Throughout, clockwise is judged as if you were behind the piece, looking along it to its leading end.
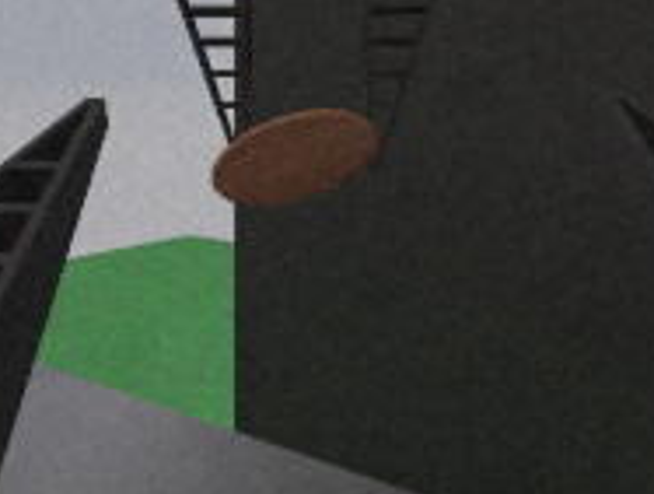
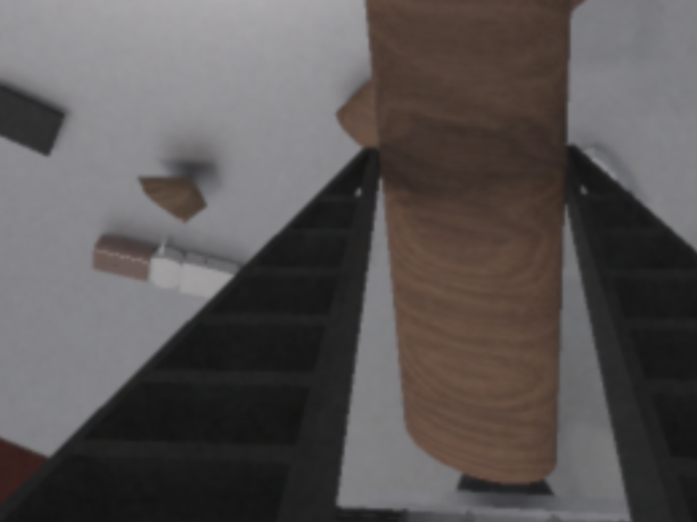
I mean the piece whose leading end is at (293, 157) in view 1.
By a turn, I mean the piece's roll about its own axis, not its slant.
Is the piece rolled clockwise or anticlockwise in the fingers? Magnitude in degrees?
17° clockwise
